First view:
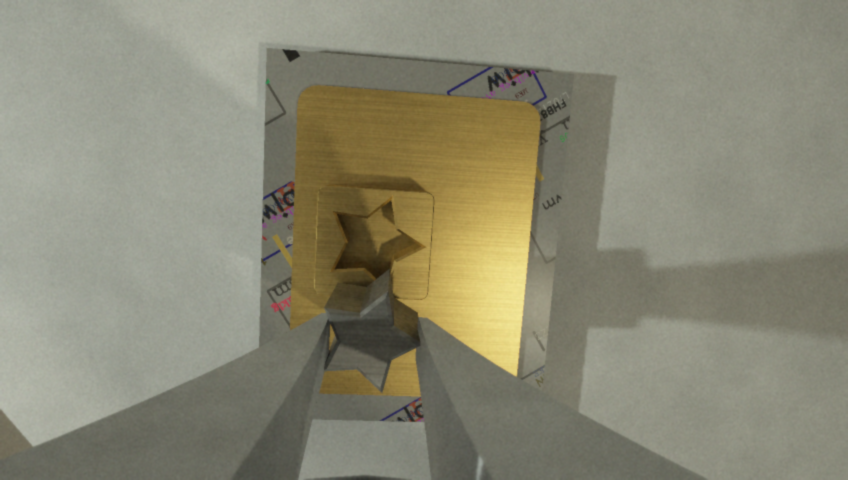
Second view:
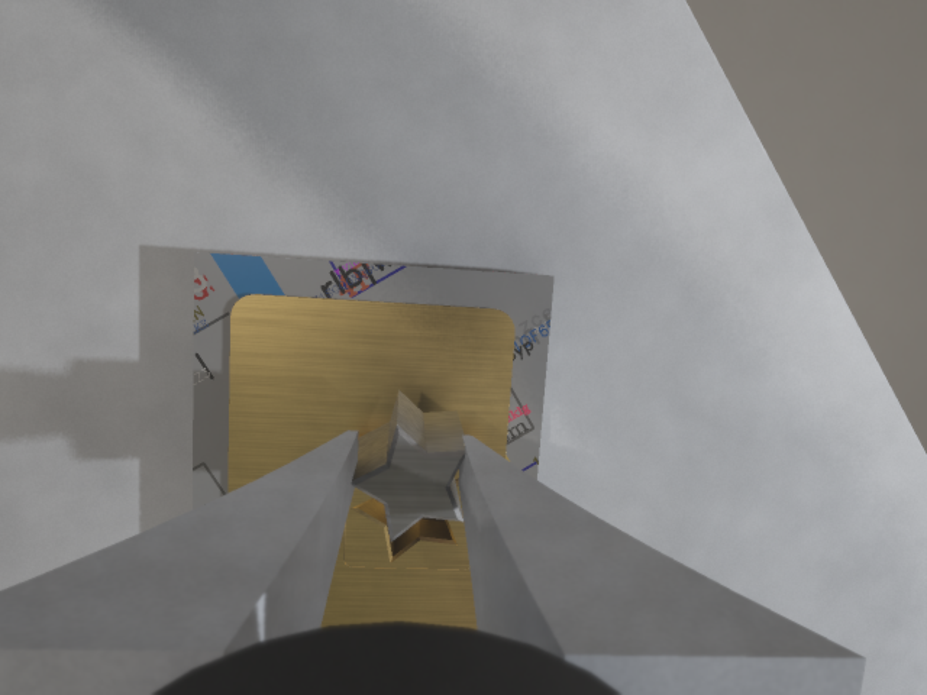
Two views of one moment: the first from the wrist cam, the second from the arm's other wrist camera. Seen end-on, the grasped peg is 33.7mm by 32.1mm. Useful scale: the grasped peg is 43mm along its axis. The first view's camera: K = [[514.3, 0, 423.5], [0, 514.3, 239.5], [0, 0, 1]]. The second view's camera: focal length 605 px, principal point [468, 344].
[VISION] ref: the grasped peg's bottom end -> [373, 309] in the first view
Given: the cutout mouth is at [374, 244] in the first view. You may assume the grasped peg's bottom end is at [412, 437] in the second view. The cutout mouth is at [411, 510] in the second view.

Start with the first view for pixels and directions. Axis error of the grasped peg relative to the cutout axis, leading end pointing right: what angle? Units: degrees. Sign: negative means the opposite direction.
1.2
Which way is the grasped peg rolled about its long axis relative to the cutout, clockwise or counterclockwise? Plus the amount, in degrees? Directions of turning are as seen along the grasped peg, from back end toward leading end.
0.0°
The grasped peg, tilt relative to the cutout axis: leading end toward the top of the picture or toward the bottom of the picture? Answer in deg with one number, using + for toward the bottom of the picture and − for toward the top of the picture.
1.3
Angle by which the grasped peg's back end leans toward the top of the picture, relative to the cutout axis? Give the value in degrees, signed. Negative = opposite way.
1.3
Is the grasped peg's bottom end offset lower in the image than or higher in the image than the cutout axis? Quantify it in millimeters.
Lower, 26.2 mm
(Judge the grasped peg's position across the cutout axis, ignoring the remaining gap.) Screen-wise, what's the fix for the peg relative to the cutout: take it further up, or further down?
Take it further up on the screen.
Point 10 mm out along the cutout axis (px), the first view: [373, 248]
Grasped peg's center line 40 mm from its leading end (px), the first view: [368, 340]
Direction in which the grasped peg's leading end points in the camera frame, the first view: [-0.06, -0.11, 0.99]
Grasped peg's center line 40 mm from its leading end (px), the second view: [413, 482]
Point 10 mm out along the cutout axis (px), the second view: [411, 522]
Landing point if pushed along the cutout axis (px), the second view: [412, 437]
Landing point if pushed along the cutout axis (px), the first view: [373, 309]
